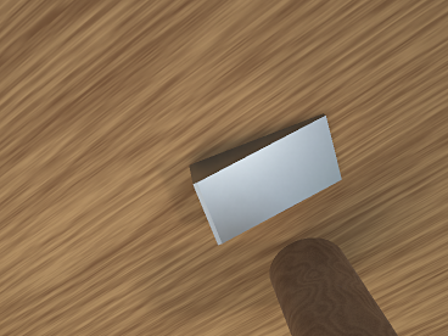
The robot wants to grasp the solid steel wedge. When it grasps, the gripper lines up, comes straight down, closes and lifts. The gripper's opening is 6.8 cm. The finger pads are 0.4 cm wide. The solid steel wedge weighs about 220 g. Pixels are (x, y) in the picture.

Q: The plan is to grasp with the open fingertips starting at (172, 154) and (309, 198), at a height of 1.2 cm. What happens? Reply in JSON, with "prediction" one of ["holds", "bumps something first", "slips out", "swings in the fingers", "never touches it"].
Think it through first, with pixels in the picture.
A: Way in: clear.
The fingers overlap it by 0.8 cm from their tips.
They meet a corner or a slope.
That's too steep for friction to hold.
Answer: {"prediction": "slips out"}
